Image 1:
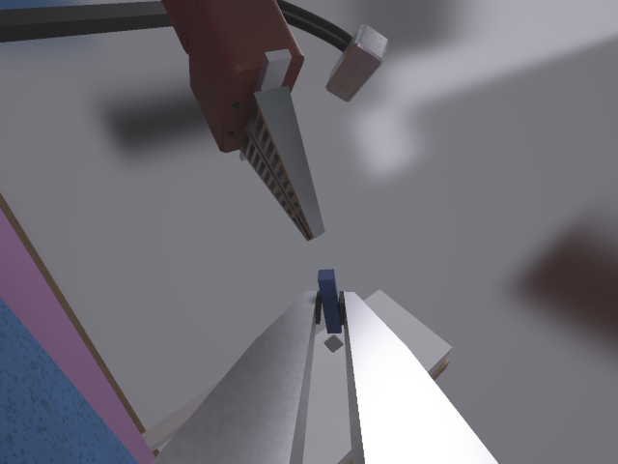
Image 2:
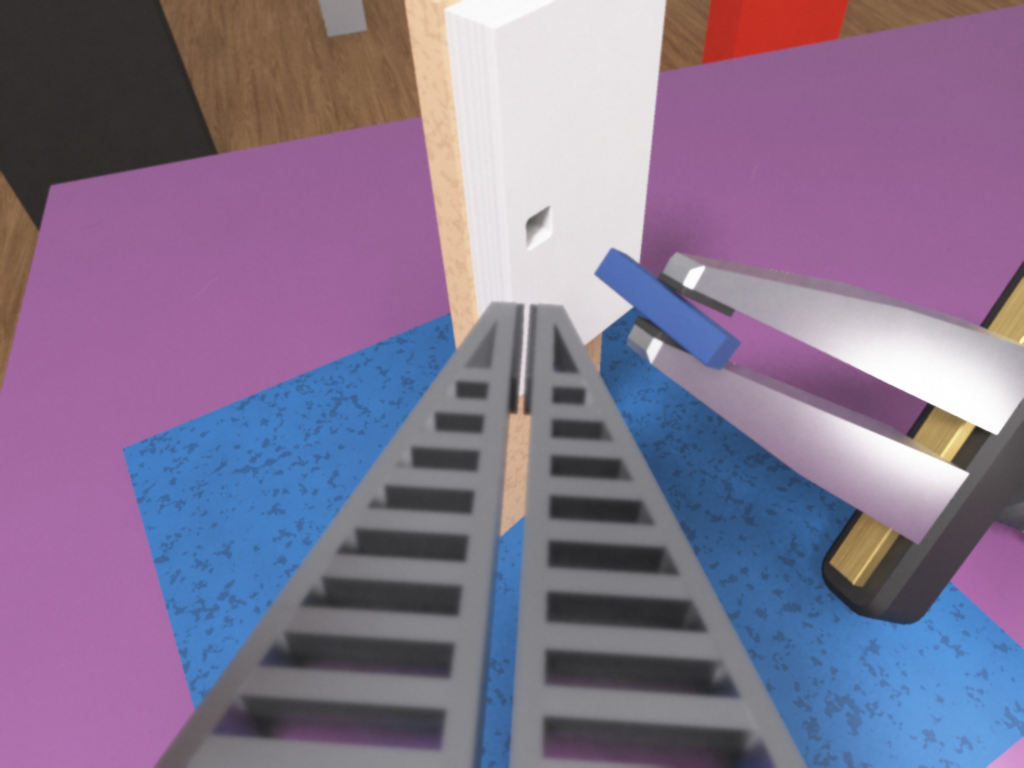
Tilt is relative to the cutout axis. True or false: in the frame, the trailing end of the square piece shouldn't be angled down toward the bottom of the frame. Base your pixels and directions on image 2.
True

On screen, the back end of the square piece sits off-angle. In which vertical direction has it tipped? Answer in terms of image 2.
Down

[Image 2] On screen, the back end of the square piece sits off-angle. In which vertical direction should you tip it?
Up

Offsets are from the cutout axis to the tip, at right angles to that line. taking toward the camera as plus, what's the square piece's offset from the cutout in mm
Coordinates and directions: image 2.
-3.4 mm

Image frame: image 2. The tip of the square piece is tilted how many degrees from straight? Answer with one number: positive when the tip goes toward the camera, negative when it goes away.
-7°

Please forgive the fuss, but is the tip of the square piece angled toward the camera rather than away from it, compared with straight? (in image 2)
No
